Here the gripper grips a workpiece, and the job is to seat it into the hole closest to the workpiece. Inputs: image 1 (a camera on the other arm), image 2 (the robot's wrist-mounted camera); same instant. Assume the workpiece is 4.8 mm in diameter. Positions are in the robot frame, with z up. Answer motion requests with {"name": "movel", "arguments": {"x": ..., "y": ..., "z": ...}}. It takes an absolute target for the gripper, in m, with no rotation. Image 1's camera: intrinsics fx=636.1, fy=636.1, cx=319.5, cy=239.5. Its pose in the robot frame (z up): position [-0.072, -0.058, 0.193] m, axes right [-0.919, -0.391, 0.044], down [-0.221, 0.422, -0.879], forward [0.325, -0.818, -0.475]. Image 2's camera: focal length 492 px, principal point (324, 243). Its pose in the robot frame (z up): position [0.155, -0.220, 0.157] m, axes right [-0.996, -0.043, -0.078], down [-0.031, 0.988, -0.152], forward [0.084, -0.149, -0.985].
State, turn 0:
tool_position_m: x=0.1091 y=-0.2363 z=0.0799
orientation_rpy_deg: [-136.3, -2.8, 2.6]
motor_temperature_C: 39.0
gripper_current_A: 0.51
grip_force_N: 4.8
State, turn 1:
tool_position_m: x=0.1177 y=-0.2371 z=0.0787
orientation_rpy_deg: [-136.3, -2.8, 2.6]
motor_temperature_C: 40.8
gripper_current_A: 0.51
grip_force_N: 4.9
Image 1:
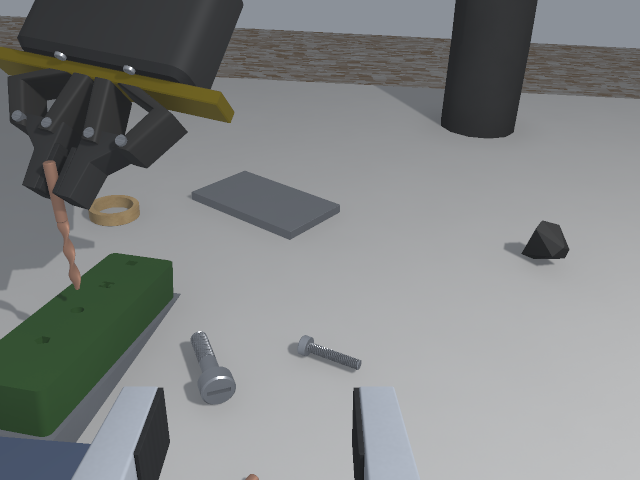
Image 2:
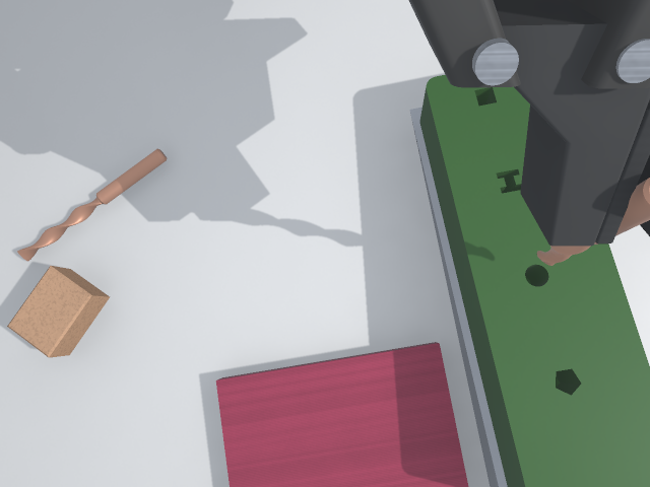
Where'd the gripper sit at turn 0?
x=0.1091 y=-0.2363 z=0.0799
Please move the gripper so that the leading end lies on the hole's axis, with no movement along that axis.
{"name": "movel", "arguments": {"x": 0.1168, "y": -0.2349, "z": 0.0790}}
